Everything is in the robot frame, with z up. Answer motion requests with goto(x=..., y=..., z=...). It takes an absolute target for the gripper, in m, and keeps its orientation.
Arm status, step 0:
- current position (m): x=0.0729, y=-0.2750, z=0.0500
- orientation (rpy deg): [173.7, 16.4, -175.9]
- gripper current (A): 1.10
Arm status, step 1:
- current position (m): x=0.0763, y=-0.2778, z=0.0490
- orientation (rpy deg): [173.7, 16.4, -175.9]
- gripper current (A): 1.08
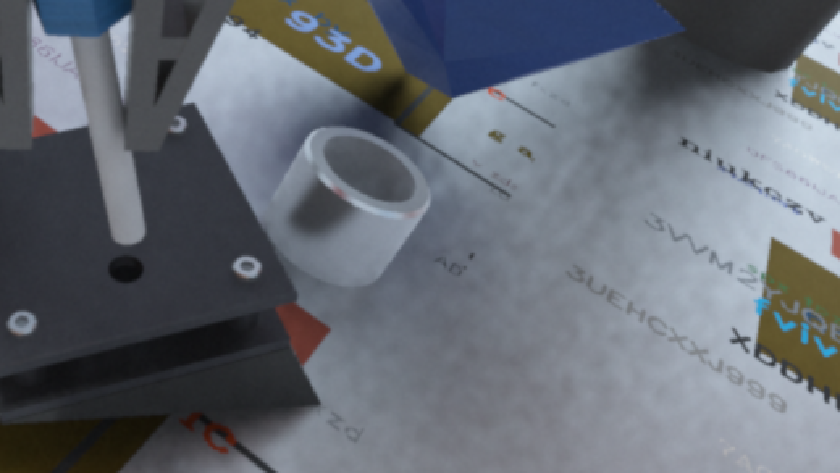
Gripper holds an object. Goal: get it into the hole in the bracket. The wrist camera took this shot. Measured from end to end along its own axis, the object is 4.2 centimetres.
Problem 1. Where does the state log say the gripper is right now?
x=0.0763, y=-0.2778, z=0.0490
